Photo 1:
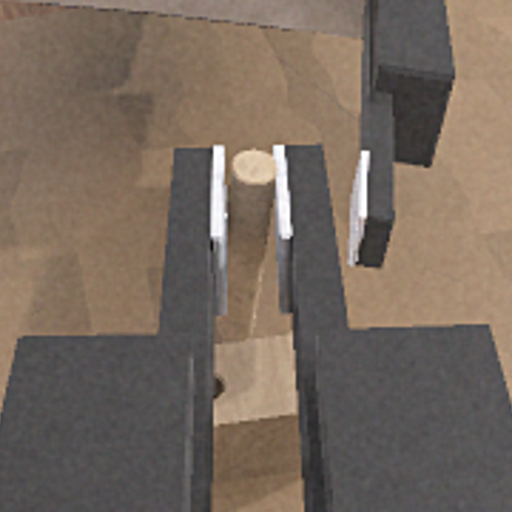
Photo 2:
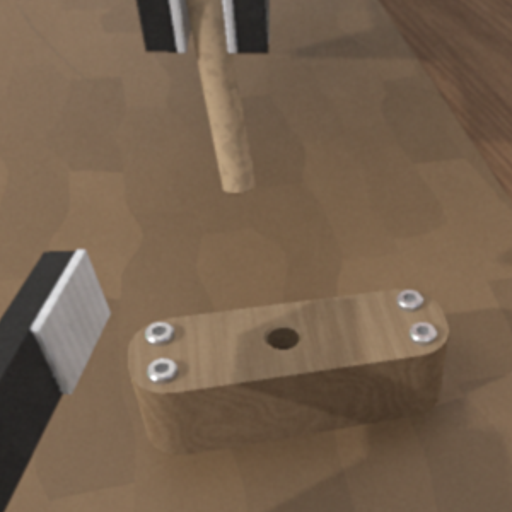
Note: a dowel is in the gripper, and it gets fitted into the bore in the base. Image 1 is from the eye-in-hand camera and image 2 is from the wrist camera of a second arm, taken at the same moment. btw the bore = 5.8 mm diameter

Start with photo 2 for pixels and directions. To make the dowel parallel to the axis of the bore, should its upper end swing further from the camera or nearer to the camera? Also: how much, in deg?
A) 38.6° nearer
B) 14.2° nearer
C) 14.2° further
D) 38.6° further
B
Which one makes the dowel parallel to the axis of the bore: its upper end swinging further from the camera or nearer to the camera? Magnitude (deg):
Nearer, 14.2°
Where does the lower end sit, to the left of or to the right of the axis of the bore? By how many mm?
Left, 5 mm
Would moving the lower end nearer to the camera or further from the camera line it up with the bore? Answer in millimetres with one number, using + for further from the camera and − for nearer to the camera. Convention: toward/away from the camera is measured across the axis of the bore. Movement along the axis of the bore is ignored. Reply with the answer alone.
-10
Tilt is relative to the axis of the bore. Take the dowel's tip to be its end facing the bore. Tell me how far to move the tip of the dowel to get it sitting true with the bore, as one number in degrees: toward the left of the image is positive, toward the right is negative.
4.4°
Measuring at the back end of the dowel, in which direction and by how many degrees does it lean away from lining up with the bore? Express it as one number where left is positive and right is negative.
+4.4°
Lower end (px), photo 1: (235, 327)
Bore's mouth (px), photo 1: (206, 386)
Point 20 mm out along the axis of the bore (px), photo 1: (199, 301)
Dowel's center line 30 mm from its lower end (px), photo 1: (251, 193)
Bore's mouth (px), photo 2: (283, 336)
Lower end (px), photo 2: (239, 188)
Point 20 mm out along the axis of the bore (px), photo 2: (276, 246)
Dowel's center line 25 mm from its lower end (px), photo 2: (208, 23)
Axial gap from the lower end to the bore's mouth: 24 mm
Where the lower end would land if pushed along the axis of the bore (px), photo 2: (252, 299)
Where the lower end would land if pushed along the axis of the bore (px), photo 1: (240, 431)
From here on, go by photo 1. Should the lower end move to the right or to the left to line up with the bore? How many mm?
Left, 5 mm
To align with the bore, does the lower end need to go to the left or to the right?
Left
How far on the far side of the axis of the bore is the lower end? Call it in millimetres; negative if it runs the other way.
-10
